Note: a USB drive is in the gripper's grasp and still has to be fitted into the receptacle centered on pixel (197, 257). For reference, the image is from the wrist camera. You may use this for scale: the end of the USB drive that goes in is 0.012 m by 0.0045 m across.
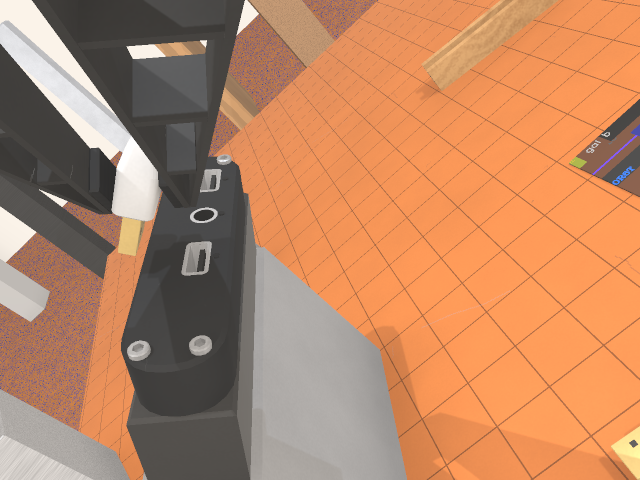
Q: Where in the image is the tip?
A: (131, 241)

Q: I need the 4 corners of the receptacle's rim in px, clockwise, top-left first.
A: (190, 245), (207, 243), (204, 271), (185, 273)

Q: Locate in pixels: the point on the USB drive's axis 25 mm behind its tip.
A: (143, 157)

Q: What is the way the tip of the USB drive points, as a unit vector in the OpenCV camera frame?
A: [-0.29, 0.79, 0.55]

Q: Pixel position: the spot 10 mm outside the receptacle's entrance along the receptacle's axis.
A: (190, 227)

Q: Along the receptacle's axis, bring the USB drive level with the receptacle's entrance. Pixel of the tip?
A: (138, 266)

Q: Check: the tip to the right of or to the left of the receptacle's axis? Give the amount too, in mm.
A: left, 15 mm

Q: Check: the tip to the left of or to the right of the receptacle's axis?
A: left

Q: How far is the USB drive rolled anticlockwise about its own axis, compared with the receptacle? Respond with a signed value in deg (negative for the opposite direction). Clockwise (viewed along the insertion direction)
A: 0.0

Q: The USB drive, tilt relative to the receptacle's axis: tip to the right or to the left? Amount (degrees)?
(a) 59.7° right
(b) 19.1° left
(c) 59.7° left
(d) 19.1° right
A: b

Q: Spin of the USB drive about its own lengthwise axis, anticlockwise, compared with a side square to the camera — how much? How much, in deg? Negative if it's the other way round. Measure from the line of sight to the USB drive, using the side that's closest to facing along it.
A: -5.4
